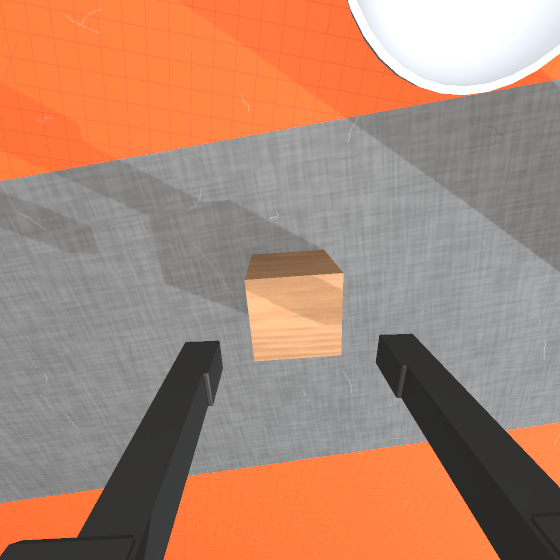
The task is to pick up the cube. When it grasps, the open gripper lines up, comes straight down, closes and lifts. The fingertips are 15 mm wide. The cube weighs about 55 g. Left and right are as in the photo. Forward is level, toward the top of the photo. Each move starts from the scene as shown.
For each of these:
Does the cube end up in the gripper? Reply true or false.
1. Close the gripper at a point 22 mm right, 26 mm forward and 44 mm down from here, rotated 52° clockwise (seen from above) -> false
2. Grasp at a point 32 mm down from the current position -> true
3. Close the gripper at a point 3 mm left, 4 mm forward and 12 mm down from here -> false
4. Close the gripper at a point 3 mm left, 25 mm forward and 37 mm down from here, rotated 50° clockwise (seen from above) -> false
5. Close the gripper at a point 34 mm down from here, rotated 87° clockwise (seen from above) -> true
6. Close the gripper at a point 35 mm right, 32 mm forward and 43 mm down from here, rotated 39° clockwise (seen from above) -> false
